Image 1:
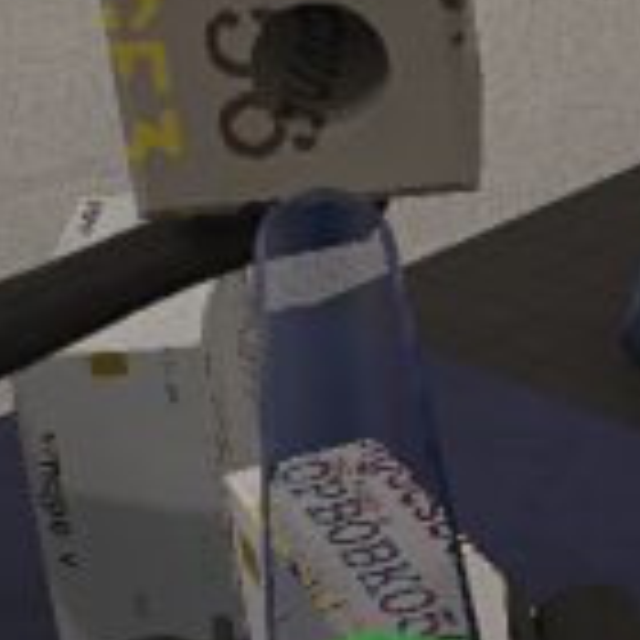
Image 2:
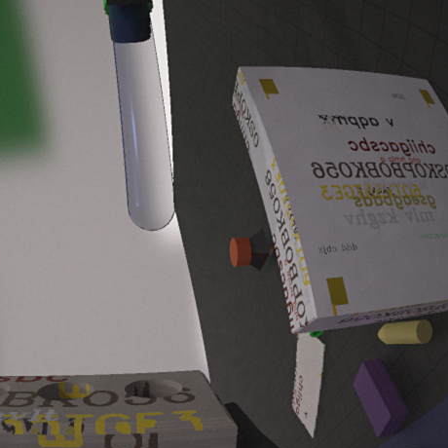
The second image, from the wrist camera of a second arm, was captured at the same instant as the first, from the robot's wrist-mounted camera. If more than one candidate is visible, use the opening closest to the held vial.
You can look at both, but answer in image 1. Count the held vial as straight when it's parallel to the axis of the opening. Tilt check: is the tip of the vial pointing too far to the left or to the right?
left

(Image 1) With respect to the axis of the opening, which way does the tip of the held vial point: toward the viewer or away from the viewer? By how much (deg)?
away, 3°
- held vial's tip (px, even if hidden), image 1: (322, 232)
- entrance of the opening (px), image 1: (319, 68)
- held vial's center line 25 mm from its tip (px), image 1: (335, 339)
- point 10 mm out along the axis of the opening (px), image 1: (312, 95)
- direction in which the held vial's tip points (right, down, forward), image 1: [-0.10, -0.27, 0.96]
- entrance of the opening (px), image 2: (153, 387)
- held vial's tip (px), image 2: (153, 230)
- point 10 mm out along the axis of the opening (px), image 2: (152, 356)
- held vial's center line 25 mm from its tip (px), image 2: (146, 152)
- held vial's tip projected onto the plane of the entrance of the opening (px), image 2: (158, 383)
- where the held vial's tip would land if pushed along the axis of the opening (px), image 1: (354, 79)

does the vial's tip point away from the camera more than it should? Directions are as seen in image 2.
no

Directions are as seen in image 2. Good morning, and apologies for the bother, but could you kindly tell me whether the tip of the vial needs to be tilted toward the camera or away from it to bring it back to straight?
Away
